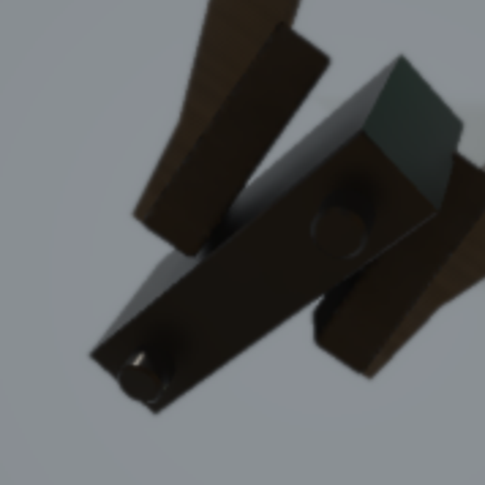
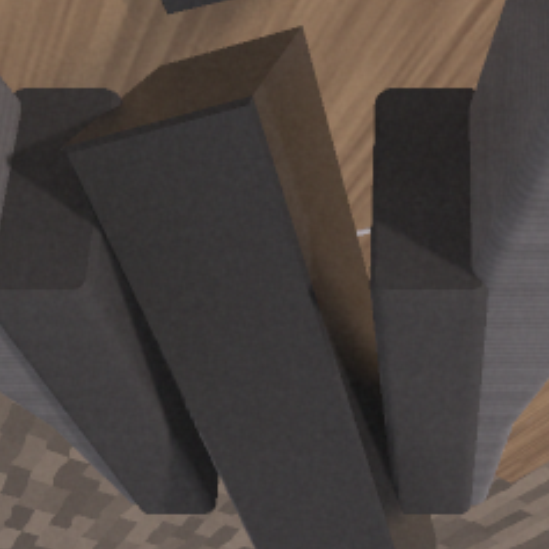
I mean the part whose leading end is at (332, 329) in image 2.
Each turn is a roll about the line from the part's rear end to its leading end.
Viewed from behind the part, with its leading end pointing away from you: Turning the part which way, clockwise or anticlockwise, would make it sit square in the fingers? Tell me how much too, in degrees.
12° clockwise
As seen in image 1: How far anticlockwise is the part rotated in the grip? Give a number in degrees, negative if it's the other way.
-12
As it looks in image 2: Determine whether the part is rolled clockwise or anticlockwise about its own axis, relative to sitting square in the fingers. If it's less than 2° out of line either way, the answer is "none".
anticlockwise
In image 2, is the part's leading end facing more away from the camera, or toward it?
away
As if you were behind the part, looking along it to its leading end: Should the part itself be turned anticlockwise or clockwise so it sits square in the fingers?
clockwise
